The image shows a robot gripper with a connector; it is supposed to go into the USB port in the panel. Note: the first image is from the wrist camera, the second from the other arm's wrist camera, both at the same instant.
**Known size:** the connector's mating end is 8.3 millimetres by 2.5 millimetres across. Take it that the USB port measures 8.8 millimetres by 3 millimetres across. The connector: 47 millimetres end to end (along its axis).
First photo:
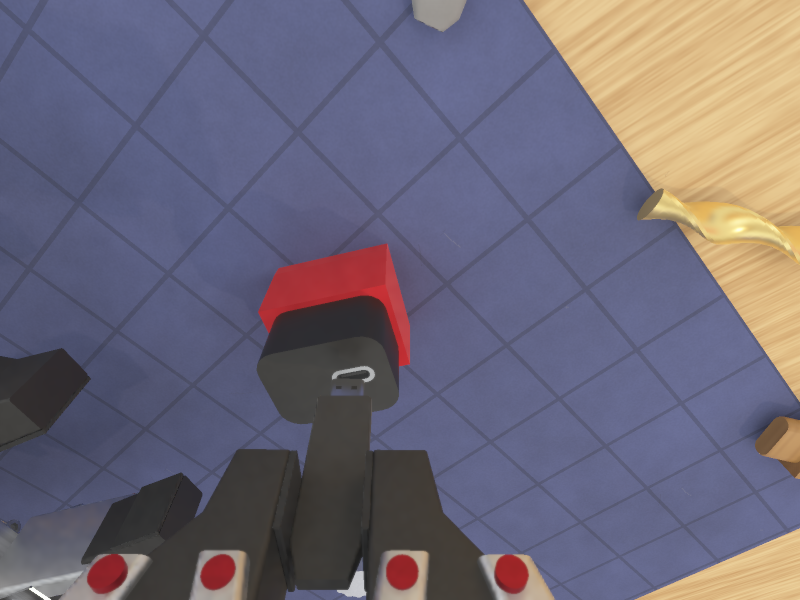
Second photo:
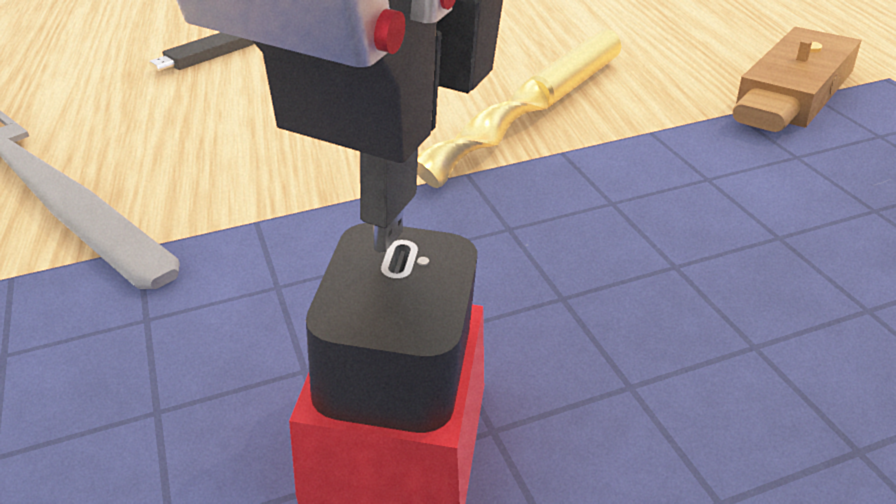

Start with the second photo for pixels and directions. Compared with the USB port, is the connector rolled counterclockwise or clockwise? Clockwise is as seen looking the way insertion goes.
clockwise
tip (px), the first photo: (347, 381)
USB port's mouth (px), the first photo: (353, 376)
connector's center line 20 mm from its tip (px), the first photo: (339, 448)
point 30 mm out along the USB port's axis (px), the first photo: (341, 478)
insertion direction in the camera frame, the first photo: [-0.01, -0.55, 0.84]
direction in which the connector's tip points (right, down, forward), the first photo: [-0.01, -0.55, 0.84]
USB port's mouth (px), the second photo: (399, 258)
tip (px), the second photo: (388, 240)
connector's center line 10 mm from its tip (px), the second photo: (389, 193)
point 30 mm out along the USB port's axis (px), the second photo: (404, 108)
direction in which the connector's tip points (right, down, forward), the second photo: [-0.07, 0.79, 0.62]
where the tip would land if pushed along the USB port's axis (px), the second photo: (388, 258)
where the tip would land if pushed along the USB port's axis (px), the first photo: (349, 370)

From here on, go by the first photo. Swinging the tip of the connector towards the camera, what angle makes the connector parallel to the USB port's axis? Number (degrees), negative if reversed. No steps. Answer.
0.0
